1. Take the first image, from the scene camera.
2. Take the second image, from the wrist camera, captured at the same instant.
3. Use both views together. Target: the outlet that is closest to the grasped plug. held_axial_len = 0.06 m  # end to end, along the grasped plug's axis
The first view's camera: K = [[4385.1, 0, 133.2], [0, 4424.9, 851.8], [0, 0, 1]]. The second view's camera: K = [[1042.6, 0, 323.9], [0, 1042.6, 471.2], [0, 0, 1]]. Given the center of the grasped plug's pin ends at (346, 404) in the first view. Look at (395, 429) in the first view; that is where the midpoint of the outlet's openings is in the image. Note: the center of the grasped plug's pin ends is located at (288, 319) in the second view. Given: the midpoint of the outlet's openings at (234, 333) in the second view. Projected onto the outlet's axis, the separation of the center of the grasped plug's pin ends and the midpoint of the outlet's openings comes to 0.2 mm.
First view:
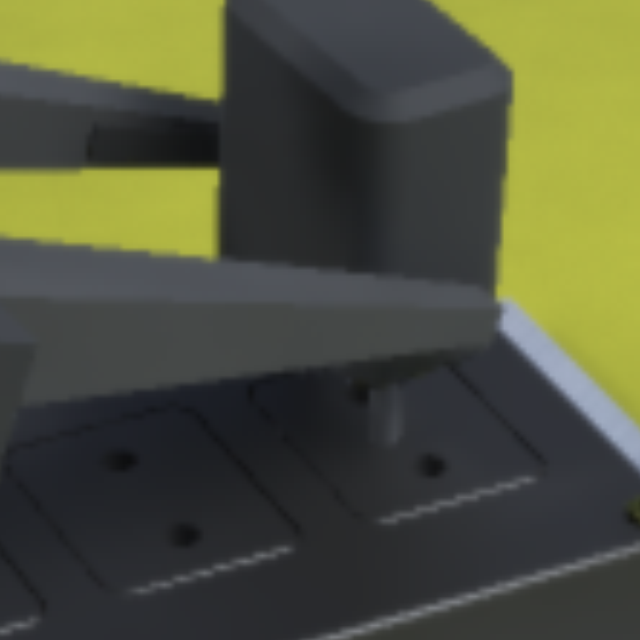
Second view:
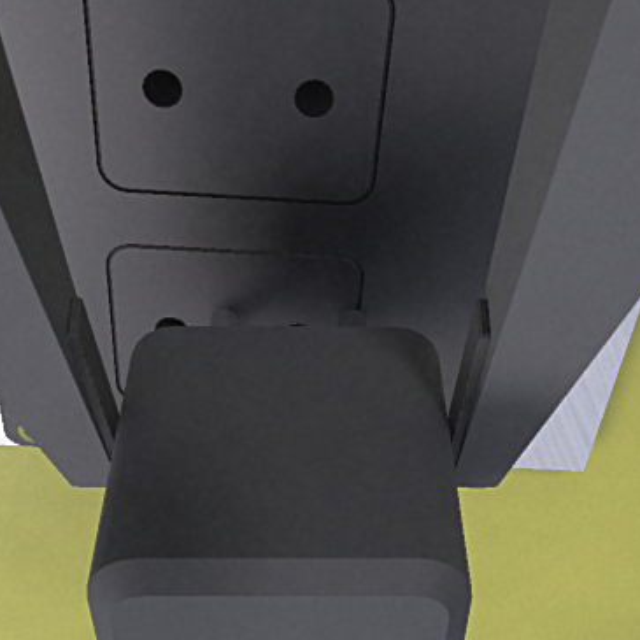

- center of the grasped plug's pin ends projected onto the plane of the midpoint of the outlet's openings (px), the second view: (288, 318)
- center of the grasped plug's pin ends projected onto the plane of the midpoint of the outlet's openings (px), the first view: (346, 405)
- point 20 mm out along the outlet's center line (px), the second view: (227, 423)
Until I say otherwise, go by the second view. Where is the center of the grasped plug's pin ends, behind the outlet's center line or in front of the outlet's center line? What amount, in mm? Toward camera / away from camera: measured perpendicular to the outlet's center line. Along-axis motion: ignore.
3.4 mm in front
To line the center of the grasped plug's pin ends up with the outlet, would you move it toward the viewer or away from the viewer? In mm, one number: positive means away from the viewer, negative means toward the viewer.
3.4
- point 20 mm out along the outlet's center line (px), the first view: (403, 305)
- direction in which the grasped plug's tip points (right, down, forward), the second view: [-0.01, -0.71, 0.71]
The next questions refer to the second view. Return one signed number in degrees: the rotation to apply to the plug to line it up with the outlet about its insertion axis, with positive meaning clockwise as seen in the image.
3.5
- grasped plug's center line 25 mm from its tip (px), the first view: (355, 248)
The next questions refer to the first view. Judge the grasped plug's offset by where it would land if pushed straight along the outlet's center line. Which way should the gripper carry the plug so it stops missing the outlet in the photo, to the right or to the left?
It should carry it to the right.
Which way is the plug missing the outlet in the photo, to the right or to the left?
It's missing it to the left.
